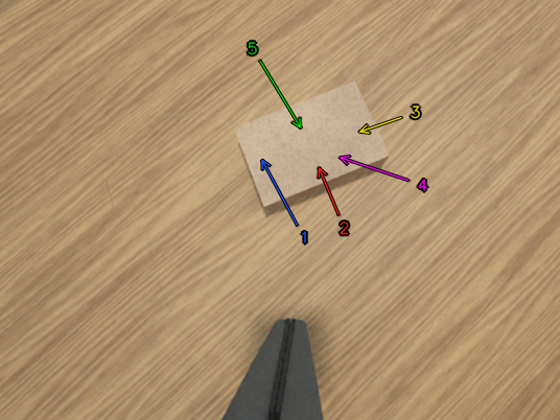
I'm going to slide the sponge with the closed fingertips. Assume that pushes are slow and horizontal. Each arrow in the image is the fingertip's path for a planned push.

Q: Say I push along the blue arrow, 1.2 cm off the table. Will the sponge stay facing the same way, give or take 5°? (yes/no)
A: no

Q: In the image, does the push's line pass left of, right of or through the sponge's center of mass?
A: Left of it

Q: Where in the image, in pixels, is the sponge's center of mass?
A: (311, 146)

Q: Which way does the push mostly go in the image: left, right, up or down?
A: up

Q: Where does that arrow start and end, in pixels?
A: From (297, 225) to (262, 160)
